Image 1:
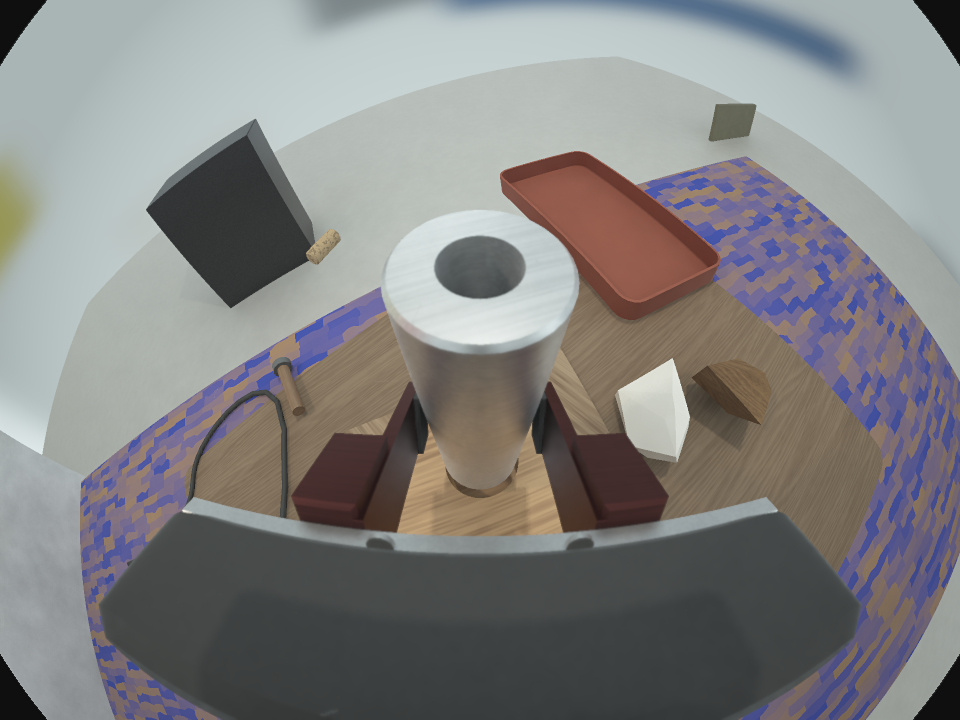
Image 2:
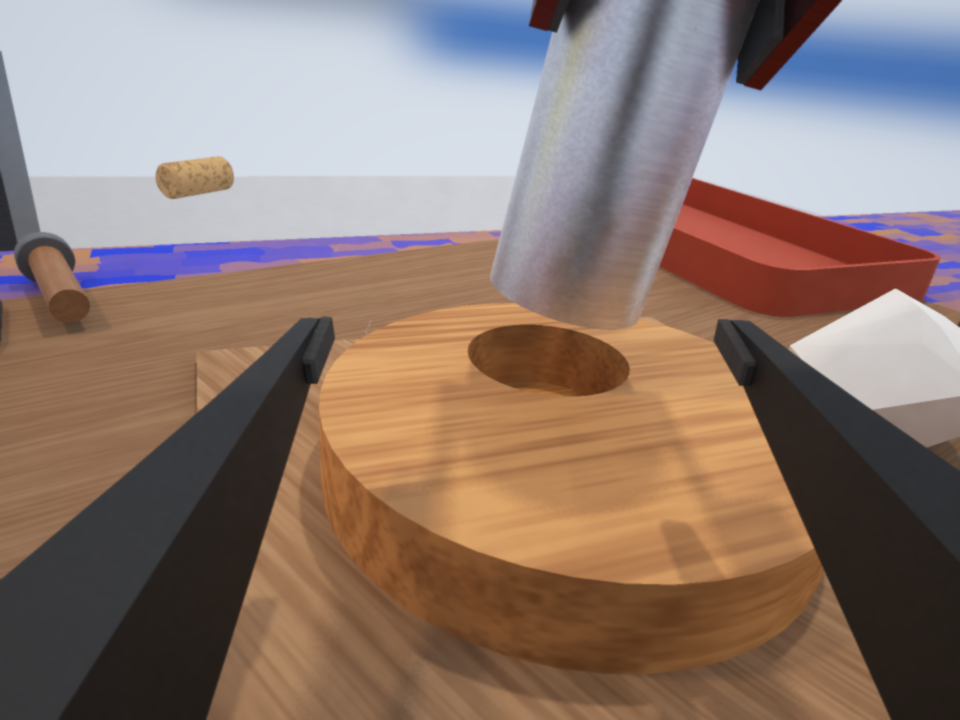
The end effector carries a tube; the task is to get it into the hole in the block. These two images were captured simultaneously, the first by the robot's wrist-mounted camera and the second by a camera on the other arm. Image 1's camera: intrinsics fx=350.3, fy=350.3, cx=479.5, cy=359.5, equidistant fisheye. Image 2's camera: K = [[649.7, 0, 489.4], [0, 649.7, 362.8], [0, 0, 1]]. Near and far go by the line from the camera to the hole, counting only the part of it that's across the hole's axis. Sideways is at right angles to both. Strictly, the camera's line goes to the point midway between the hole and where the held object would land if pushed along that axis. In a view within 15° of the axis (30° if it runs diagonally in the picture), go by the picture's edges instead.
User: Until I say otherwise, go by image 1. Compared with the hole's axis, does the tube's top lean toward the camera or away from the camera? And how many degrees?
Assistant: 5° toward
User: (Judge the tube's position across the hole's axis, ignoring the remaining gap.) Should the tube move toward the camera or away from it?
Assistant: away
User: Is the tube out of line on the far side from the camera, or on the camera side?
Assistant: On the camera side, 0.9 mm.
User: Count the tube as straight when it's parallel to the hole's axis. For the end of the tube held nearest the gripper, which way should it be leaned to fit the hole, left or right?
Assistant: left
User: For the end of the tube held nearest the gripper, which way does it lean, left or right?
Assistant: right
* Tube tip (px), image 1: (479, 453)
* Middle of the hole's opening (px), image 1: (481, 461)
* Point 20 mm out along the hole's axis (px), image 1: (475, 452)
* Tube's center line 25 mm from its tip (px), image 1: (479, 440)
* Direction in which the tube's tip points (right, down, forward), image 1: [0.00, 0.51, 0.86]
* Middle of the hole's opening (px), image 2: (548, 356)
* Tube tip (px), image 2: (564, 294)
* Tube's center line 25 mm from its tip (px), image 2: (594, 199)
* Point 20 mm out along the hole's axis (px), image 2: (558, 286)
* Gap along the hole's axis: 17.9 mm
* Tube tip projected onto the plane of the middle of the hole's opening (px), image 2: (555, 357)
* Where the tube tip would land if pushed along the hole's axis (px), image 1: (484, 461)
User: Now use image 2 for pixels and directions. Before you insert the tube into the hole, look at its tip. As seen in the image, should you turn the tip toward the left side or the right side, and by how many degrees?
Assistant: The right side, 8 degrees
